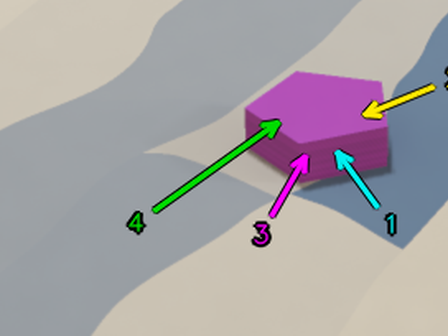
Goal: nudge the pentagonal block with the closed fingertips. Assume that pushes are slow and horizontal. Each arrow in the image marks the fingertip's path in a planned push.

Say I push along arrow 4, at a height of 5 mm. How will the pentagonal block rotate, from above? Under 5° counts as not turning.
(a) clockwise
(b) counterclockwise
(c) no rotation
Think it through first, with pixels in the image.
The push goes from [155, 210] to [277, 122].
In the image, it goes mostly right.
The center of mass is at [322, 124].
The push's line passes above the center of mass.
Pushing right, above the center of mass, turns it clockwise.
Answer: a
